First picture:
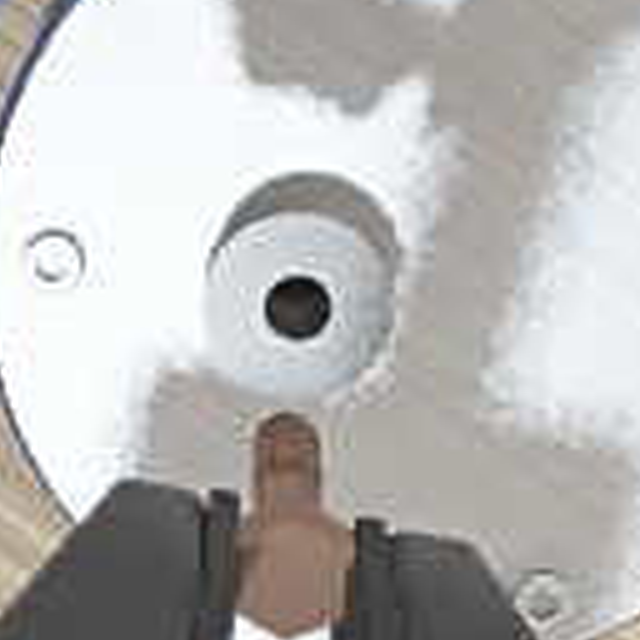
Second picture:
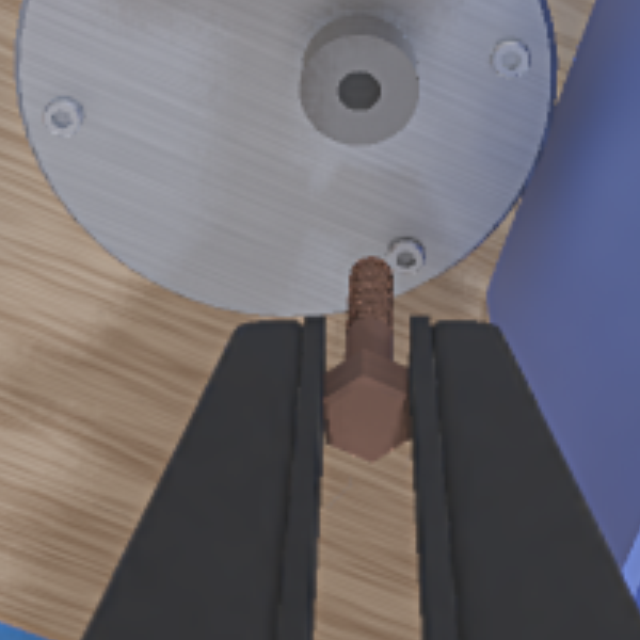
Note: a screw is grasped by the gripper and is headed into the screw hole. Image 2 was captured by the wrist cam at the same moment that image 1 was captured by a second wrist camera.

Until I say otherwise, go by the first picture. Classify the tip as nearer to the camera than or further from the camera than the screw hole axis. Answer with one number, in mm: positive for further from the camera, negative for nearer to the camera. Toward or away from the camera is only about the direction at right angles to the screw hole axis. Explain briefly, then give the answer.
The first picture: tip at (286, 441), screw hole at (297, 308)
The second picture: tip at (371, 275), screw hole at (359, 91)
Let g be the gap along the axis, d the offset away from the first picture's camera, and s the offset to the right in the first picture
s ≈ -1.2 mm
In the first picture it looks 9.8 mm out along the axis: 0.28 g + 0.96 d + 0.01 s = 9.8
In the second picture it looks 20.0 mm out along the axis: 0.43 g - 0.87 d + 0.22 s = 20.0
Solving: g = 42.6 mm, d = -2.2 mm
Answer: -2.2
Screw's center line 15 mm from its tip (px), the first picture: (289, 528)
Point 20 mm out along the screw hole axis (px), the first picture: (300, 375)
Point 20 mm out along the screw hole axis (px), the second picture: (358, 158)
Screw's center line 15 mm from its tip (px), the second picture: (369, 362)
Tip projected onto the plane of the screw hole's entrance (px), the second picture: (370, 102)
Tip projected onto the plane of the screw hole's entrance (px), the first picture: (284, 285)
